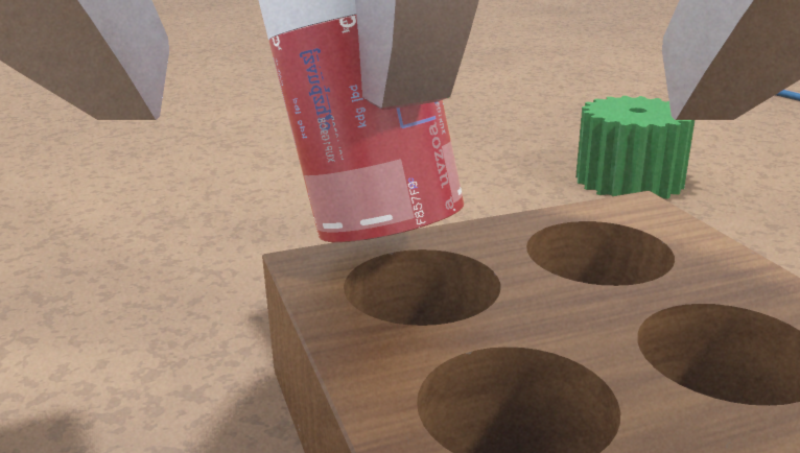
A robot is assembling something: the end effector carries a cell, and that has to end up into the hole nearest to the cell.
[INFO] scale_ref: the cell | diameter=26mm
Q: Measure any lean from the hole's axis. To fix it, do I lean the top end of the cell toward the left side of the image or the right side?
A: Right side
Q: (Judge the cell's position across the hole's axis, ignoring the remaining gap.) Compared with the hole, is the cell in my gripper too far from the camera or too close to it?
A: It's too far from the camera.
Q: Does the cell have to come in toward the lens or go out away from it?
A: in
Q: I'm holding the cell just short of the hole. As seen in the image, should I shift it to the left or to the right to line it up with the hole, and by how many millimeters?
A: To the right, 5.1 mm
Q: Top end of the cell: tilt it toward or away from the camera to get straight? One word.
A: toward
